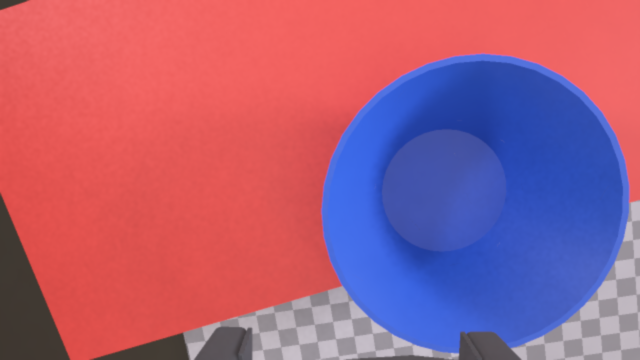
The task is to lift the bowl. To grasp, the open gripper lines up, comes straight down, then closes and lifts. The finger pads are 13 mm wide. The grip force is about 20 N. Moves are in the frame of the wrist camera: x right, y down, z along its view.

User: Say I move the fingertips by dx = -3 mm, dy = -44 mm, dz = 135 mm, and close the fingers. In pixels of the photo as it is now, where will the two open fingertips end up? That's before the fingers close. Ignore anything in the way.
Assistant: [282, 186] and [381, 188]

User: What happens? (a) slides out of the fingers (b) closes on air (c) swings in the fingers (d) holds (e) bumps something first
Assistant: c
